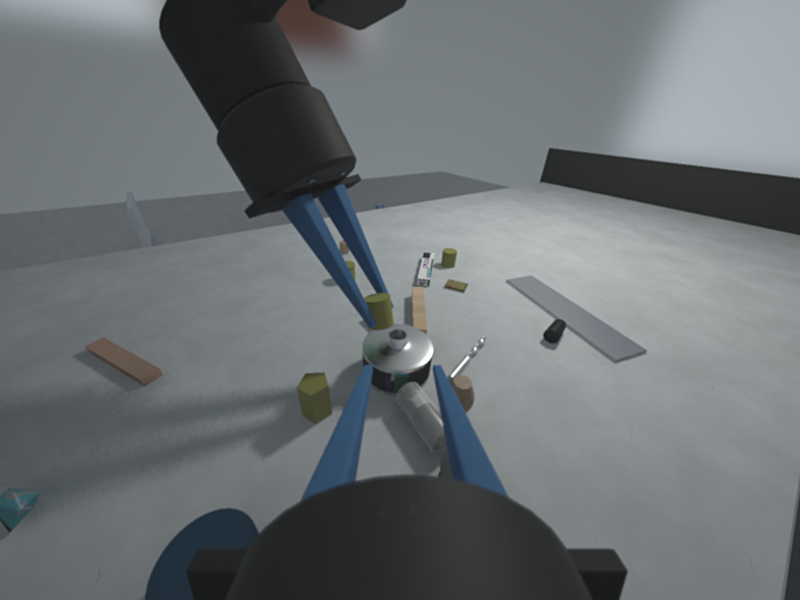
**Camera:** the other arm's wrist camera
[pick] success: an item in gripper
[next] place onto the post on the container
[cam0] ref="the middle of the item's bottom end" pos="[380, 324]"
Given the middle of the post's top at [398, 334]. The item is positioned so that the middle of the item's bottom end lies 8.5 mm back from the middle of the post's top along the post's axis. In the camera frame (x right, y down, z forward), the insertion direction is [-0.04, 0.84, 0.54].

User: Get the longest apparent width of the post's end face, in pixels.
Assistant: 21
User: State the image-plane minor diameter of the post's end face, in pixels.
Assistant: 13
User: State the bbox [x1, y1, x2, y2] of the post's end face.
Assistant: [387, 328, 408, 341]
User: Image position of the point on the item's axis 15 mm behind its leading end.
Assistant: [378, 308]
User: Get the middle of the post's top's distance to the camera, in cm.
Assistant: 26.3 cm
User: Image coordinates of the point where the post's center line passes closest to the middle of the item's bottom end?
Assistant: [398, 326]
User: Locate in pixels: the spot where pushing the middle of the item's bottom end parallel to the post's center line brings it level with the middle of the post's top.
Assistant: [380, 332]
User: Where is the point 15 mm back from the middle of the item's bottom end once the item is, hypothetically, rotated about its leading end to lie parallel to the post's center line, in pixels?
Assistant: [381, 310]
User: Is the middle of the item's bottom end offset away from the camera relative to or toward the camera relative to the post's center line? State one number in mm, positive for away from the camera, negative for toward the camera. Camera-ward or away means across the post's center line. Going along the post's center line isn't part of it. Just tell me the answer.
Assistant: 2.2
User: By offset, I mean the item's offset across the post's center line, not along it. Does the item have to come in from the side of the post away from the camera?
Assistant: Yes
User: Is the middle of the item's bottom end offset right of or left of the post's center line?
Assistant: left
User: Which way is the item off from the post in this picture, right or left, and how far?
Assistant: Left, 15.3 mm
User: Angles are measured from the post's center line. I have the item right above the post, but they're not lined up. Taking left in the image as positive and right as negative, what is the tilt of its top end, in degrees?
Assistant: 9°
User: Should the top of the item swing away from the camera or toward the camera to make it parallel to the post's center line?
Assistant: toward
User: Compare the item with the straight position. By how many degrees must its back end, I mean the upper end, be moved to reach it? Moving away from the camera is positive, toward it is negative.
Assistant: -13°
